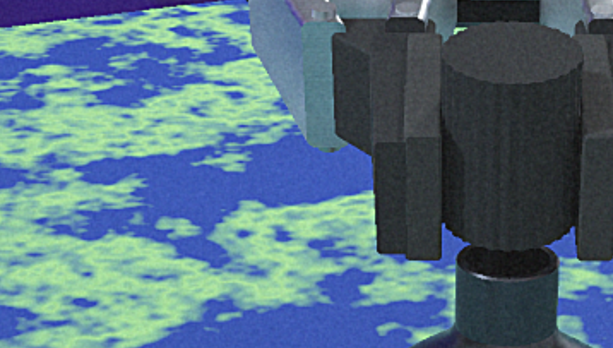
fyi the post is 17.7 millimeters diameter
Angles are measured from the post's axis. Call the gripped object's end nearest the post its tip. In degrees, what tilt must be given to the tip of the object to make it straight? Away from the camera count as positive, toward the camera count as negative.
-8°

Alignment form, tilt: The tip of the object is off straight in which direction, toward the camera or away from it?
The tip is off straight by 8° away from the camera.

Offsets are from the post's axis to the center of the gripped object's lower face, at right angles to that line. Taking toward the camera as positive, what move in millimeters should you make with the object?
6.5 mm

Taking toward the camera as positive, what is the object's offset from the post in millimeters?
-6.5 mm
